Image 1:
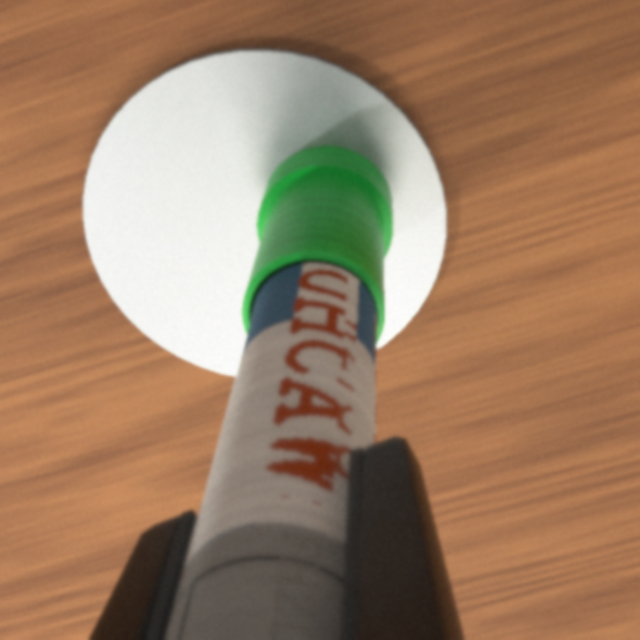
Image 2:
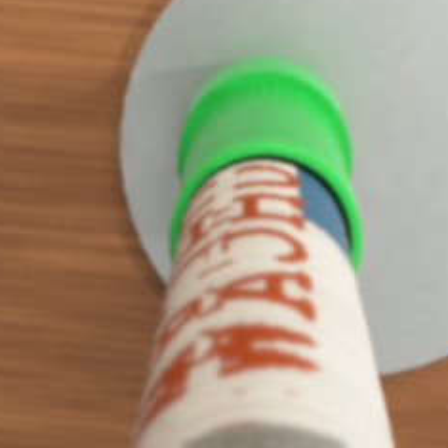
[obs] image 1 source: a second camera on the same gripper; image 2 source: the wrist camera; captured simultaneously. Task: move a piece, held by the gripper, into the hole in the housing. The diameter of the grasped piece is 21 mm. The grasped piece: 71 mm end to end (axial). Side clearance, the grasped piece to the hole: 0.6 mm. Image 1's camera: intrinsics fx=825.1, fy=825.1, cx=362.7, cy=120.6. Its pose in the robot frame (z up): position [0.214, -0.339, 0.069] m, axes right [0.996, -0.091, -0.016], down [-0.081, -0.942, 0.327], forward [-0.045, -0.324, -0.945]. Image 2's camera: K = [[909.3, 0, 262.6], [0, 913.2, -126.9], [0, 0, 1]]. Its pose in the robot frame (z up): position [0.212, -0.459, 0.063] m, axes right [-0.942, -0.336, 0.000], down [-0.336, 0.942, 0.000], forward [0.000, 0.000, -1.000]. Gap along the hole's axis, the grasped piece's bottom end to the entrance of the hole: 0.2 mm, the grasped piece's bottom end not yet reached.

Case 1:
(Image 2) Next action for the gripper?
It's lined up and straight, so push it straight in.
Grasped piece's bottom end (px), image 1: (315, 316)
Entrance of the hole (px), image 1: (313, 317)
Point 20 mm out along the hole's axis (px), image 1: (303, 391)
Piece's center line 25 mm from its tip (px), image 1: (302, 414)
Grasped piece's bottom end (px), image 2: (261, 242)
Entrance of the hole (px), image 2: (265, 241)
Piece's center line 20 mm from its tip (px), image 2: (262, 320)
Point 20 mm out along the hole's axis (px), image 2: (265, 318)
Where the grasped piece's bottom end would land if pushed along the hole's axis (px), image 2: (261, 242)
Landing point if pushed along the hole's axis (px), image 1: (315, 316)
